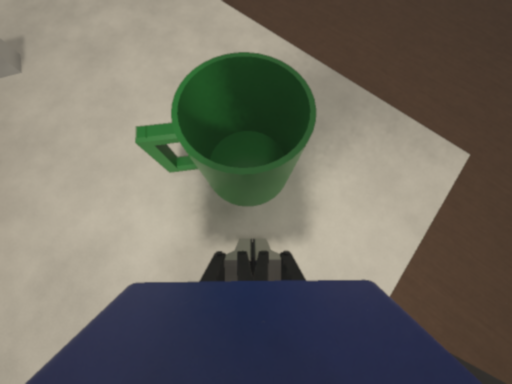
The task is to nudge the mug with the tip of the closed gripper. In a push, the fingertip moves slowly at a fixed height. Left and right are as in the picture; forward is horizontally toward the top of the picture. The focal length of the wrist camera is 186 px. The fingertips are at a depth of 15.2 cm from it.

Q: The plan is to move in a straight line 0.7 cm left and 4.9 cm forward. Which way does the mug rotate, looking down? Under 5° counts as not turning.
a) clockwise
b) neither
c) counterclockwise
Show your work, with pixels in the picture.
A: The push goes from [252, 249] to [245, 191].
In the picture, it goes mostly up.
The center of mass is at [239, 149]. Projected to the push's height, it's at [241, 161].
The push's line passes through the center of mass.
Pushing up, through the center of mass, slides it with almost no turn.
Answer: b

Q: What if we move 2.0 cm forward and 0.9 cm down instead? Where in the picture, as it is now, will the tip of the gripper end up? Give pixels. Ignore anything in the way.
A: [252, 225]

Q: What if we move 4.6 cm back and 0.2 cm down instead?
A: [252, 313]
